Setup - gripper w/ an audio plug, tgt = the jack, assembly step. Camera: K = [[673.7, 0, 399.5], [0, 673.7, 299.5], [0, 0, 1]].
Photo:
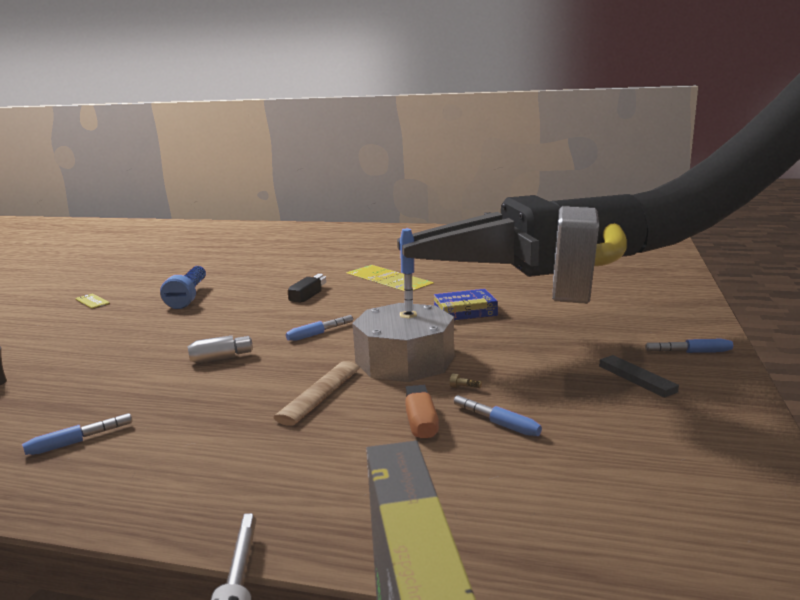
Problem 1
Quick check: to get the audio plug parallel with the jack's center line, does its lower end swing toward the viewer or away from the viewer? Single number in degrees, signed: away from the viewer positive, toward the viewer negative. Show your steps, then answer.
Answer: If it were straight, the audio plug would be seen about 69° from end-on
It's seen about 73° from end-on
Its top leans 73 - 69 = 4° away from the viewer, so its lower end points toward the viewer
=> 4
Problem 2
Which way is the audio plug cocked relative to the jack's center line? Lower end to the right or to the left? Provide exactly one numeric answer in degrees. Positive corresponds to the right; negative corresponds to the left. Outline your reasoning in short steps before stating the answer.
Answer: Lower end at x=409, y=311
50 mm back along its center line: x=407, y=245
If it were straight, that would be at x=406, y=246
The difference has a component of 0.6 px to the right
At about 1.38 px/mm, that's 0.6 / 1.38 = 0.4 mm
Its top leans asin(0.4 / 50) = 0° that way
=> 0
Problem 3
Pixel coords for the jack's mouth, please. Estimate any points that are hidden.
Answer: x=408, y=313
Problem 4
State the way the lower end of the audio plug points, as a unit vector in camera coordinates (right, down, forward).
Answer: [0.03, 0.96, 0.28]
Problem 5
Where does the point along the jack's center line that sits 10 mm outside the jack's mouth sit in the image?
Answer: x=407, y=300
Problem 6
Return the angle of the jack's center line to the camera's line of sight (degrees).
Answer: 69°
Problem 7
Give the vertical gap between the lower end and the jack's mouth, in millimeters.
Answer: 2.2 mm
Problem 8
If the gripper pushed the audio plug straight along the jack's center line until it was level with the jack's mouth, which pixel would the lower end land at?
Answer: x=409, y=313
